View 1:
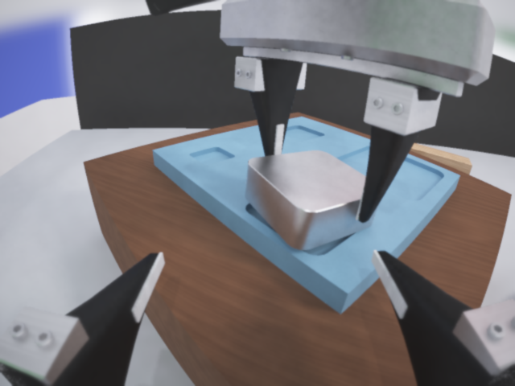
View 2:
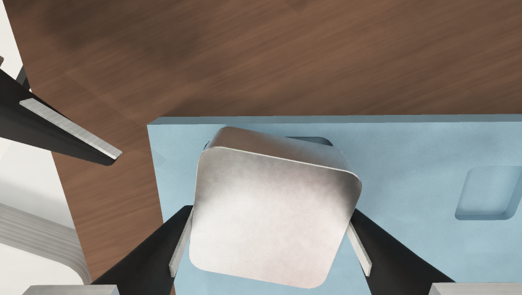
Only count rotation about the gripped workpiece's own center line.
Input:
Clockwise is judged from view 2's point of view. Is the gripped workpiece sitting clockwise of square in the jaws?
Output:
yes
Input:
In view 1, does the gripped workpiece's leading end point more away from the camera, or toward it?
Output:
away
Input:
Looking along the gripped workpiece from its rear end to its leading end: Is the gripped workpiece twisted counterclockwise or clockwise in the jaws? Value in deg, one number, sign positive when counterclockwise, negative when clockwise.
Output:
-11
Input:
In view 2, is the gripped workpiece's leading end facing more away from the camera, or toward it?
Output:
away
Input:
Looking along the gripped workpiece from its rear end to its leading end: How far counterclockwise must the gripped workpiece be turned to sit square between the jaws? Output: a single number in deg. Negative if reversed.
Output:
11
